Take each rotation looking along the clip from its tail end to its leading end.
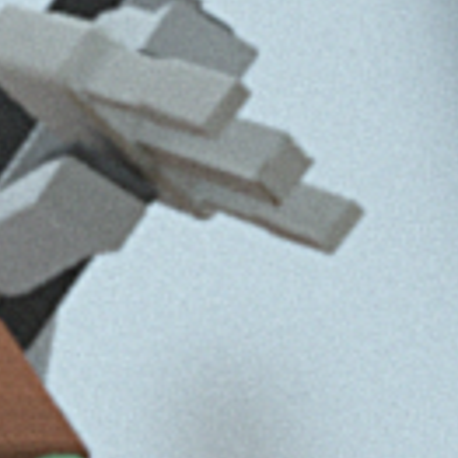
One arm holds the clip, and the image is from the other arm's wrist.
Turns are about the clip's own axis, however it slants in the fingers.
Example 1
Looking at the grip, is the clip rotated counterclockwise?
yes
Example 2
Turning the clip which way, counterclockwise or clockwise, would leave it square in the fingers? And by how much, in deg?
clockwise, 5°
